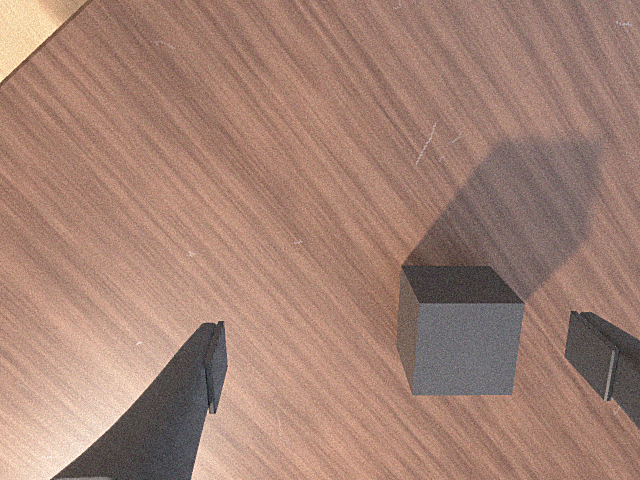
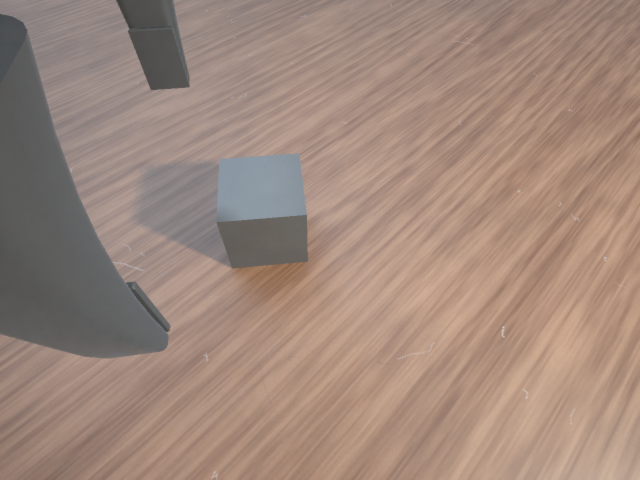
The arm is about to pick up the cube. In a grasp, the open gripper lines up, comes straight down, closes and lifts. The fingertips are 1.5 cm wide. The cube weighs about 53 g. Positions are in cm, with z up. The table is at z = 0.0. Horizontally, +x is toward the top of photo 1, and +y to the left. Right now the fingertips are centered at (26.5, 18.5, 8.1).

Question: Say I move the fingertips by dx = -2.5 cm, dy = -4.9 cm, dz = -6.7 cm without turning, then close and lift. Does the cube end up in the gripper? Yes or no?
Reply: Yes

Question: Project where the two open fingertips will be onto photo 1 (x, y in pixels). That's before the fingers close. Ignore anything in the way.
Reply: (368, 317) and (599, 310)
